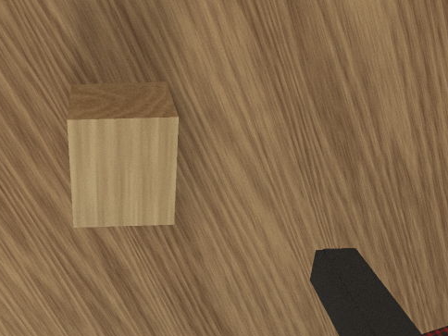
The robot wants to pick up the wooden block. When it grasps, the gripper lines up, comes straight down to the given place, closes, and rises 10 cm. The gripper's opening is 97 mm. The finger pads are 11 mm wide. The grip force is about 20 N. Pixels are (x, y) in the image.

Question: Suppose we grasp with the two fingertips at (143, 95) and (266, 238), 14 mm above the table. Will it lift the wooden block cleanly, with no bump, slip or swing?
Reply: No
